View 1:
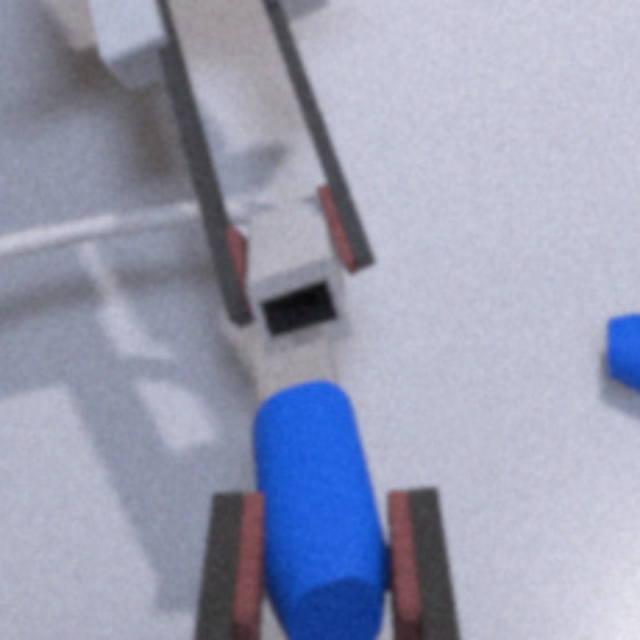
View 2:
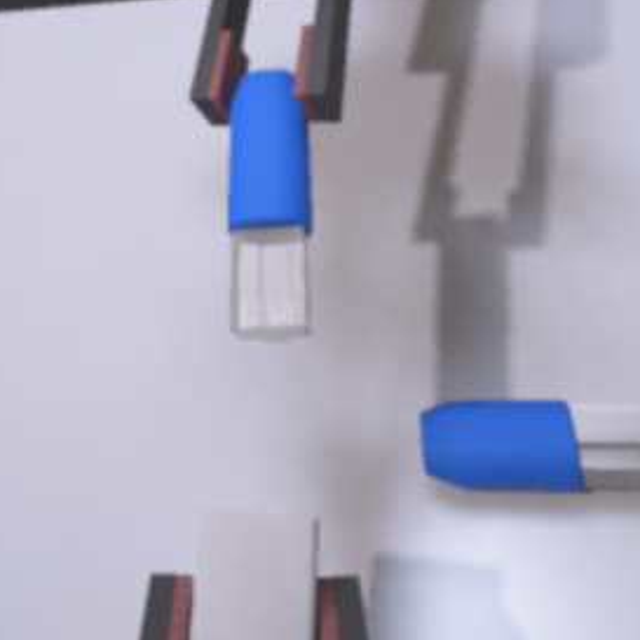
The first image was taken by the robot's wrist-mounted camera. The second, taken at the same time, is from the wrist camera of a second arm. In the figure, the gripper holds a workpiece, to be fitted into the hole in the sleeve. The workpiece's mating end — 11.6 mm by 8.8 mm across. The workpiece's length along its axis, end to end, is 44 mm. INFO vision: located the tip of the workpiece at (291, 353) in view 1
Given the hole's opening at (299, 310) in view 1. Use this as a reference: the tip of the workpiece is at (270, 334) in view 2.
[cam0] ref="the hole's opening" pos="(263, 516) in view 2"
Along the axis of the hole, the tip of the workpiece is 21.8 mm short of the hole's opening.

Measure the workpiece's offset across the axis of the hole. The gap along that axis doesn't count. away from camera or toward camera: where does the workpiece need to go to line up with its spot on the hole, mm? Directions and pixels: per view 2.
away from camera, 7.6 mm
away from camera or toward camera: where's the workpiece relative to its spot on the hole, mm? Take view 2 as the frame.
toward camera, 7.6 mm
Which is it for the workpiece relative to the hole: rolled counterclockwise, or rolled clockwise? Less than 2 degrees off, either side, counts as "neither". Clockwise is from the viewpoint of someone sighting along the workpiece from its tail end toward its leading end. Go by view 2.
Clockwise
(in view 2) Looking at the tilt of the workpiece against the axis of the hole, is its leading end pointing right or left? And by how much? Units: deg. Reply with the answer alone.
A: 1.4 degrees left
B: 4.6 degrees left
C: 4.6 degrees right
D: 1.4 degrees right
C
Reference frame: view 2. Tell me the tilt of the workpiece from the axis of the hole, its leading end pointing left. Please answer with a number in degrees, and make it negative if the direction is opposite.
-4.6
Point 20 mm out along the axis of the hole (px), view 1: (304, 392)
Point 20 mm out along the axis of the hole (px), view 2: (273, 358)
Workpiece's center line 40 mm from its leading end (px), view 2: (269, 97)
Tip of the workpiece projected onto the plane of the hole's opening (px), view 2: (258, 512)
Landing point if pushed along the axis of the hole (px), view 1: (287, 269)
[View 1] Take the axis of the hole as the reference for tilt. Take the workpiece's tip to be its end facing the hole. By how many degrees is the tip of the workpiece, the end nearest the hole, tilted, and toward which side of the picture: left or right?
4.5° to the left
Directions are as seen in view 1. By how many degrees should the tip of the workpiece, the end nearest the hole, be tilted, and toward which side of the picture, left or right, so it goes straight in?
4.5° to the right
